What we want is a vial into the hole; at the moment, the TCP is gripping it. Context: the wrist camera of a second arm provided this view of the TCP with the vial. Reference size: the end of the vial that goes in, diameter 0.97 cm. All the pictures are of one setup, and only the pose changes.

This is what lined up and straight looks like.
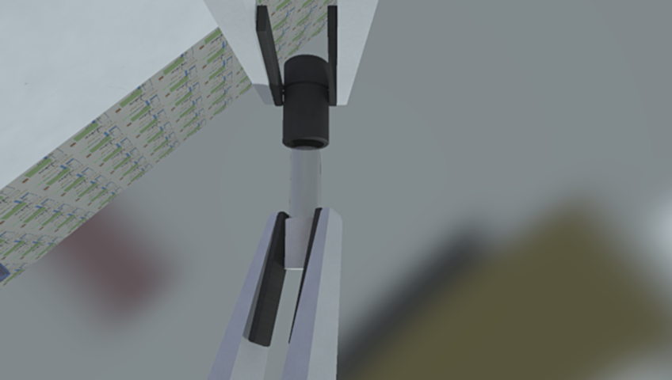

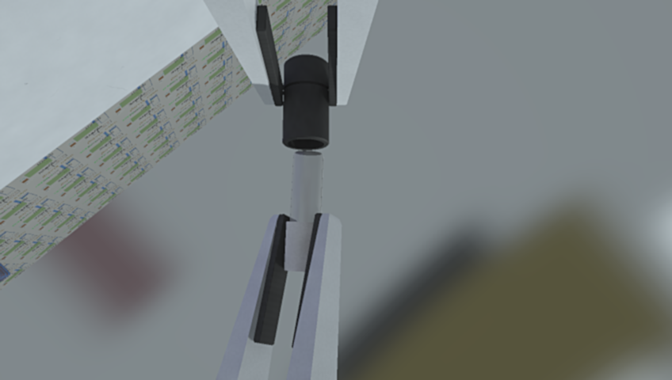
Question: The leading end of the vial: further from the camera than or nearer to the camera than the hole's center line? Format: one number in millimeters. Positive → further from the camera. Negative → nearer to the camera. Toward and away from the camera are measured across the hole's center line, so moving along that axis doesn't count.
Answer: 1.8

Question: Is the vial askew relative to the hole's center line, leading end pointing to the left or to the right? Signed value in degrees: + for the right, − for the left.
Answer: 2

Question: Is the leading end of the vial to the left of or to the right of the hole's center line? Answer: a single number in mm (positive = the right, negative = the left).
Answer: 0.9

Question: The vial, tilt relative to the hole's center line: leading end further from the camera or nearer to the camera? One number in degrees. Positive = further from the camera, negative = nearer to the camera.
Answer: -6

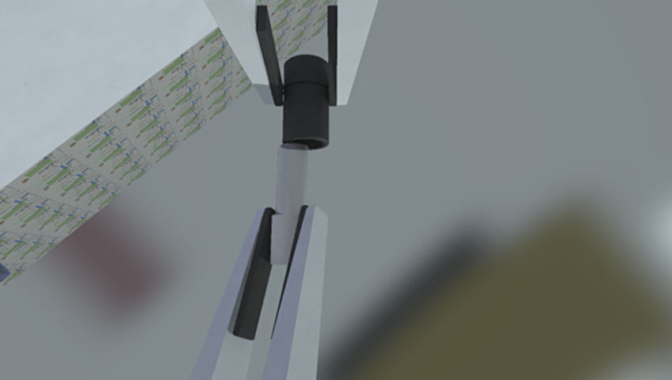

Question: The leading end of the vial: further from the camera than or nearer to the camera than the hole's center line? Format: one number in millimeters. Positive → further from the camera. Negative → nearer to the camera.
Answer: 0.7

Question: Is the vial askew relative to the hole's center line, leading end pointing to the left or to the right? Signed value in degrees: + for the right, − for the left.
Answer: 1

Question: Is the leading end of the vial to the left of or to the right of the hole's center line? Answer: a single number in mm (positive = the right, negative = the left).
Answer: -3.8

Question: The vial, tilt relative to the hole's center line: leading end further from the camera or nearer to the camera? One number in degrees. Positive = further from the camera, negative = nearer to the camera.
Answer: -3

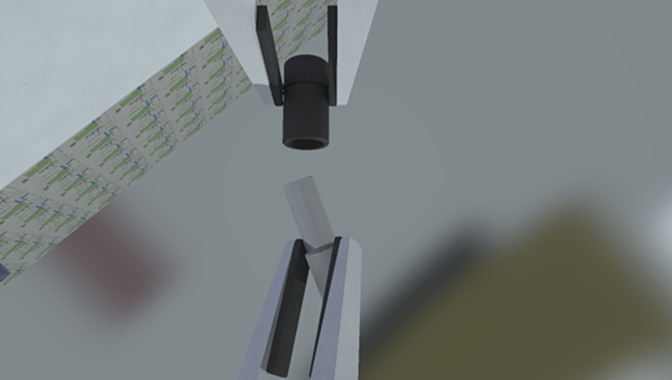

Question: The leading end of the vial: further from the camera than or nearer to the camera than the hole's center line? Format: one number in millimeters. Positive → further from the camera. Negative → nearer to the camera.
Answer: -3.5

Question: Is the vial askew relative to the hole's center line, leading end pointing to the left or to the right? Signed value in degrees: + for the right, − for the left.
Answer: -21

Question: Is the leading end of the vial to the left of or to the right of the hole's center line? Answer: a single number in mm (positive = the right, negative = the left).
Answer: -2.5

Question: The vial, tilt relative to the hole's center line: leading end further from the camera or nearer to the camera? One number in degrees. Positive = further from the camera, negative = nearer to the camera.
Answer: -12
